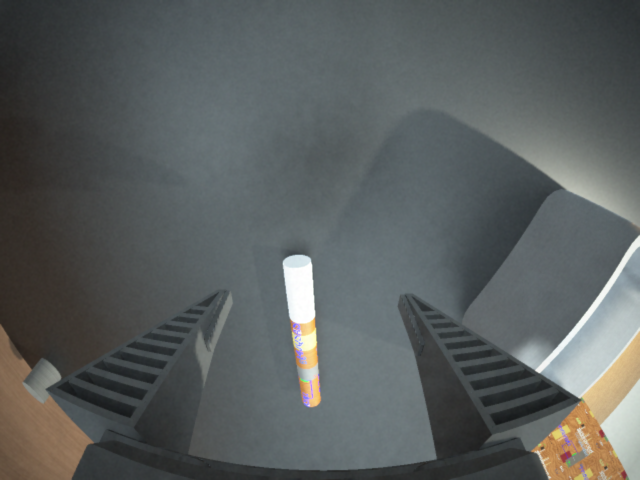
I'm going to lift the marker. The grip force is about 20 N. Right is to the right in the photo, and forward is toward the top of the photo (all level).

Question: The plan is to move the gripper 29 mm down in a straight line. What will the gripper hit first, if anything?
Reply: Nothing
